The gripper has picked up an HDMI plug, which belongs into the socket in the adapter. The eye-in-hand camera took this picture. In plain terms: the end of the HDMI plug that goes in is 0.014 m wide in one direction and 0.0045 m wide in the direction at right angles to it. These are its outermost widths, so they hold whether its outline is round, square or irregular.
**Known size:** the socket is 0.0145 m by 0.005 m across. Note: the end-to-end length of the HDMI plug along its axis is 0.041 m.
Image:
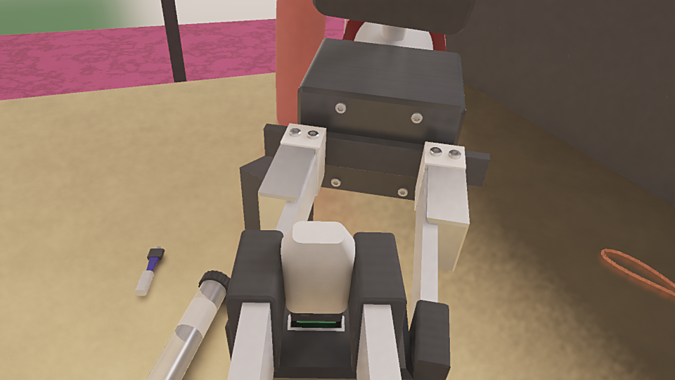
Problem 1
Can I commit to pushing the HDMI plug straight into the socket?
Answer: Yes. It's lined up and straight, so slide it straight in.
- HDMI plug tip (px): (316, 313)
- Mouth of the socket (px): (316, 319)
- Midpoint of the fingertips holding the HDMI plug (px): (317, 268)
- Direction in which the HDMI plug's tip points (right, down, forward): [-0.04, 0.62, 0.79]
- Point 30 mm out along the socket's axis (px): (318, 271)
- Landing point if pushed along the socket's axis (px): (316, 319)
